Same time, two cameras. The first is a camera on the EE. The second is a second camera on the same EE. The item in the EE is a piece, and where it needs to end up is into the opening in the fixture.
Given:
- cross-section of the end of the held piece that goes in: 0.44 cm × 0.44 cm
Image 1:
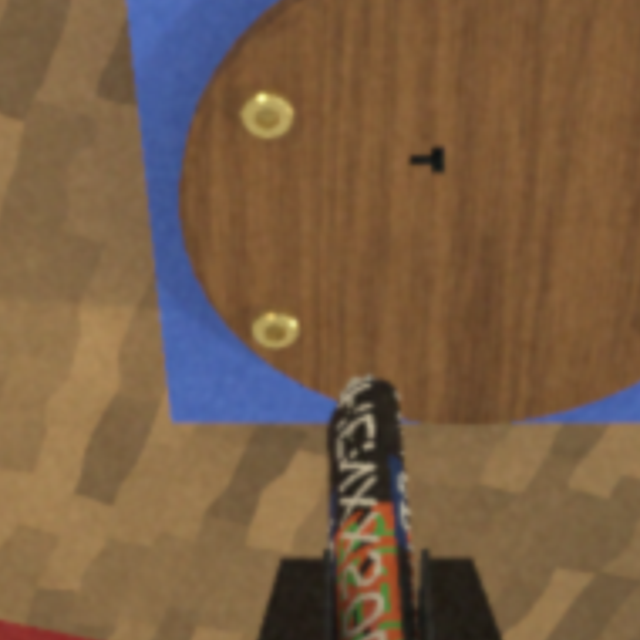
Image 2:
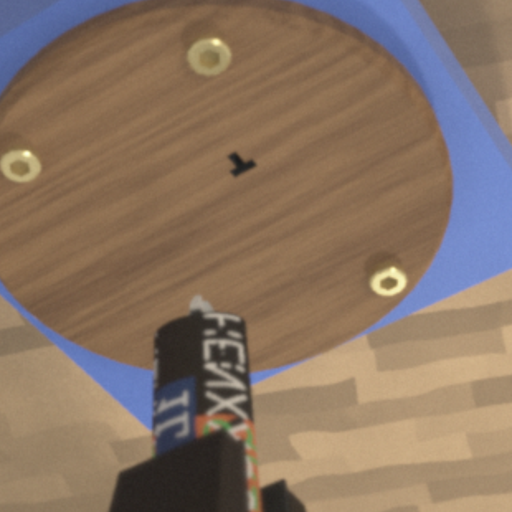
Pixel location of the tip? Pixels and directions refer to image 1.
(361,380)

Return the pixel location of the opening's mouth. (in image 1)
(427,160)

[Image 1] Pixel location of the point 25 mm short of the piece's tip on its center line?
(371,585)

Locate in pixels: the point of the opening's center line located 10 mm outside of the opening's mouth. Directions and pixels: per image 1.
(432,206)

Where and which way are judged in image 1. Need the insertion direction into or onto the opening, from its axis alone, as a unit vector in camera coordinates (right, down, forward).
[0.00, -0.53, 0.85]

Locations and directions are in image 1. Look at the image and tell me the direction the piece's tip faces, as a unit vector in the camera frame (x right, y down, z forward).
[-0.02, -0.53, 0.85]

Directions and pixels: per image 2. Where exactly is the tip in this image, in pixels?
(199,300)

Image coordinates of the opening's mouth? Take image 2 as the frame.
(238,162)

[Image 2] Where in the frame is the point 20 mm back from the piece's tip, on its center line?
(202,430)

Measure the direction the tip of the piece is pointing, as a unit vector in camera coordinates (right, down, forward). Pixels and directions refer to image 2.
[-0.01, -0.54, 0.84]

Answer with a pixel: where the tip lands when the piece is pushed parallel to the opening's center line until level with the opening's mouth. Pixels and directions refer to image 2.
(195,131)

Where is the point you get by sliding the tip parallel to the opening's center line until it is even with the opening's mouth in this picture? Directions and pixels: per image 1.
(356,173)

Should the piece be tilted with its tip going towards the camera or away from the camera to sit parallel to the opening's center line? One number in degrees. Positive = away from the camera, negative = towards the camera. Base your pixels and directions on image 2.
1.1

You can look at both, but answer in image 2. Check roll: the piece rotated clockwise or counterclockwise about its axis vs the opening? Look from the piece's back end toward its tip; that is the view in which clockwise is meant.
Clockwise

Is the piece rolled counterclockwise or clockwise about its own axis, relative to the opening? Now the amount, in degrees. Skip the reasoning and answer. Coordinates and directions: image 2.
Clockwise, 19.8 degrees

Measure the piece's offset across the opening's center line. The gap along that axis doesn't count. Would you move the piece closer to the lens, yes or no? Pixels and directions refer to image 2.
No

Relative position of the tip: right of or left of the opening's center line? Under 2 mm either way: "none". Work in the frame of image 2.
Left

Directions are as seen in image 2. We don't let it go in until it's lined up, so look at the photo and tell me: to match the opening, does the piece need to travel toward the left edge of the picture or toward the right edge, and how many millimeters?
Toward the right edge, 7.0 mm

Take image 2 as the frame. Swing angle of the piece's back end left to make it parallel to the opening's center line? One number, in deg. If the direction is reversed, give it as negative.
0.4

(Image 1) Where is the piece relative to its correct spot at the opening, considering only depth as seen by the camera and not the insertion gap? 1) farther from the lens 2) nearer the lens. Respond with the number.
1
